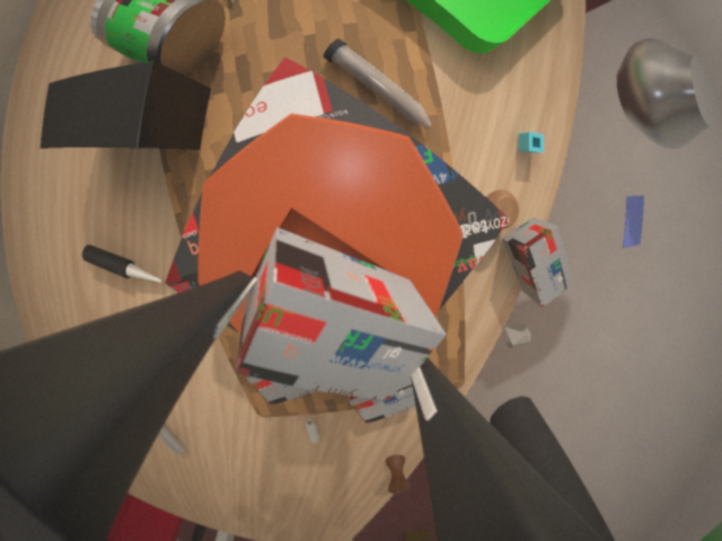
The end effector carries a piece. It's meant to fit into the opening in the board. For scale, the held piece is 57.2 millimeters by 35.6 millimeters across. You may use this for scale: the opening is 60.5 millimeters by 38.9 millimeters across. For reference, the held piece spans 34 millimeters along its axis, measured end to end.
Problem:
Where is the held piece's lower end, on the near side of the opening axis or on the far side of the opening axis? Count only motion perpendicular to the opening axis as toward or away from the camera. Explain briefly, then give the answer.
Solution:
Leading end at (328, 293), opening at (327, 284)
Gap along the axis ≈ 11.6 mm
Pushed straight in, it lands at (330, 282)
Its miss has a component of 2.4 px to the near side
Scale that way ≈ 2.14 px/mm
Offset = 2.4 / 2.14 = 1.1 mm
So: Near side
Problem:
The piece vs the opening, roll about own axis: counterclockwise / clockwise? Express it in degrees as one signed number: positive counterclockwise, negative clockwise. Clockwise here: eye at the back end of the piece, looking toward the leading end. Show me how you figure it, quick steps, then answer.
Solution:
Across its leading end, its midline runs from (258, 269) to (387, 312)
Matched to the opening, that would run from (262, 262) to (382, 317)
So it's rolled about 7° counterclockwise
So: 7
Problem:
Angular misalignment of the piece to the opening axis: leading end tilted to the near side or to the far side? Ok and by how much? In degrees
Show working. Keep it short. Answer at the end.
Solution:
Leading end at (328, 293)
30 mm back along its center line: (342, 347)
If it were straight, that would be at (321, 335)
The difference has a component of 11.3 px to the far side
At about 2.68 px/mm, that's 11.3 / 2.68 = 4.2 mm
Its back end leans asin(4.2 / 30) = 8° that way, so its leading end points to the near side
So: Near side, 8 degrees
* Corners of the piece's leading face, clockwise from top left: (277, 227), (409, 279), (366, 340), (244, 306)
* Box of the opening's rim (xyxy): [247, 207, 410, 347]
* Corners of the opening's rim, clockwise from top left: (291, 207), (410, 285), (359, 347), (247, 281)
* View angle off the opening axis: 23 degrees
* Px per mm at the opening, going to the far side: 2.1
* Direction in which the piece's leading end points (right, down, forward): [-0.21, -0.48, 0.85]
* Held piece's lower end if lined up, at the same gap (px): (325, 295)
